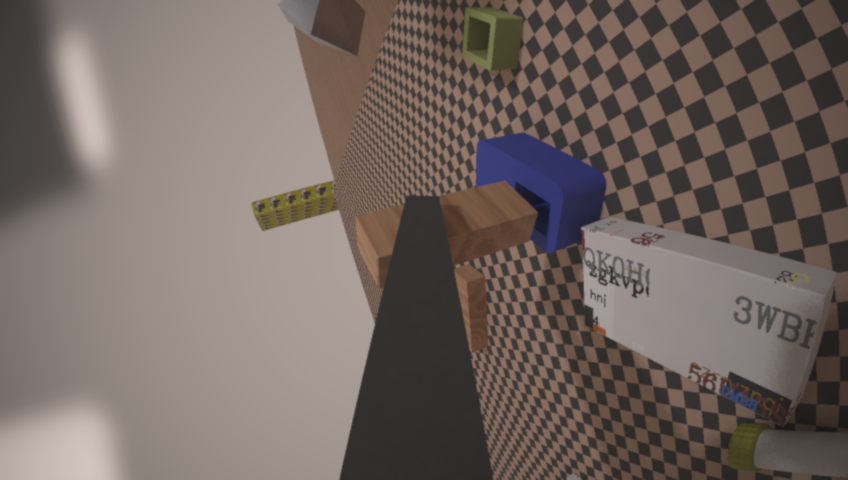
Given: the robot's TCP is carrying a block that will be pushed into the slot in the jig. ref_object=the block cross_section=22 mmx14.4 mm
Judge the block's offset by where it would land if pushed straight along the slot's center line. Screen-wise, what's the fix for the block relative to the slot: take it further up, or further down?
Take it further down on the screen.
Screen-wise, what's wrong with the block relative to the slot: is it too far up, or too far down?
It's too far up on the screen.
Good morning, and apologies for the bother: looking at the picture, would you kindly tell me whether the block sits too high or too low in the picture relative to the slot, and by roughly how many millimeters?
Too high, by 0.8 mm
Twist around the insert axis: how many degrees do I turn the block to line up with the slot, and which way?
10°, counterclockwise
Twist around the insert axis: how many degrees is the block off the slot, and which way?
10°, clockwise
